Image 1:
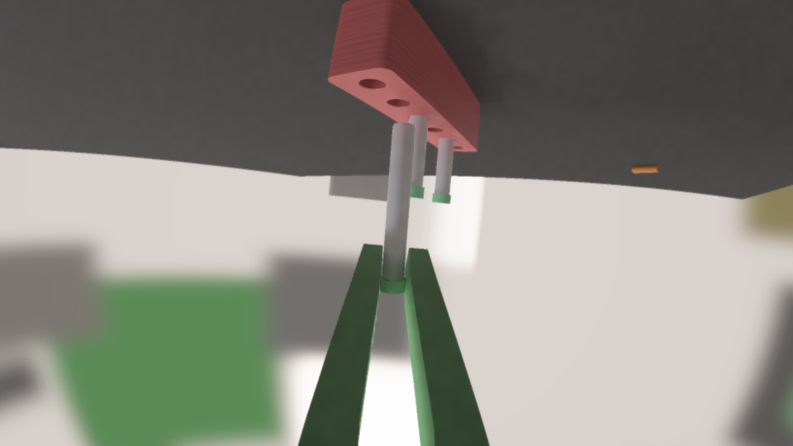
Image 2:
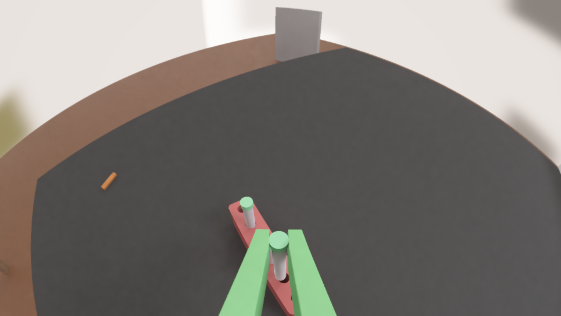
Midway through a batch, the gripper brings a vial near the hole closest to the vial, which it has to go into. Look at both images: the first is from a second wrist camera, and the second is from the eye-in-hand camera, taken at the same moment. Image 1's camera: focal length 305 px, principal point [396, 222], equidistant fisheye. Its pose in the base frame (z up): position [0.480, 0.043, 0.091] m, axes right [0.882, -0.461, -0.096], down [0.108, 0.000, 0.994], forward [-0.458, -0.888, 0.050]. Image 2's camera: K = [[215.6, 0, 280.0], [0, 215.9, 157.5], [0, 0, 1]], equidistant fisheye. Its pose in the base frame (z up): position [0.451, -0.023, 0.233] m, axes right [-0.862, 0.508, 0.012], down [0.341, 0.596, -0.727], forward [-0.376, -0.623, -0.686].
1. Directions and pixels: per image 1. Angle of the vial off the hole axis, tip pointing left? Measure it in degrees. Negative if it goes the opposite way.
1

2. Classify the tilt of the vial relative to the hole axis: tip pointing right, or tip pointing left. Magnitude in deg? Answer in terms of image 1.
1° left

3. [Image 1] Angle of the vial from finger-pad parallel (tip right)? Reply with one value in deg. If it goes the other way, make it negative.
-1
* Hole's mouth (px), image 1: [398, 103]
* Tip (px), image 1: [404, 125]
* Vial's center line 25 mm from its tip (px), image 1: [399, 186]
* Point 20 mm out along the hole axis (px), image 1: [394, 150]
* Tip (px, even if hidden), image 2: [280, 275]
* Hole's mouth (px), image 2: [283, 277]
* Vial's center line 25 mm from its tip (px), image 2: [279, 265]
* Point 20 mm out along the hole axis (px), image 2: [284, 271]
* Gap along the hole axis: 9 mm
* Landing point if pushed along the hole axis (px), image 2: [280, 278]
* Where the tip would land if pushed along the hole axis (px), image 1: [406, 104]

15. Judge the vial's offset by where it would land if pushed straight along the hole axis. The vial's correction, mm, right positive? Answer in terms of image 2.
3 mm

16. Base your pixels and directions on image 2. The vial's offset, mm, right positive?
-3 mm

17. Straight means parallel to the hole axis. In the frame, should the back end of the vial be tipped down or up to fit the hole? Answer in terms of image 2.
down
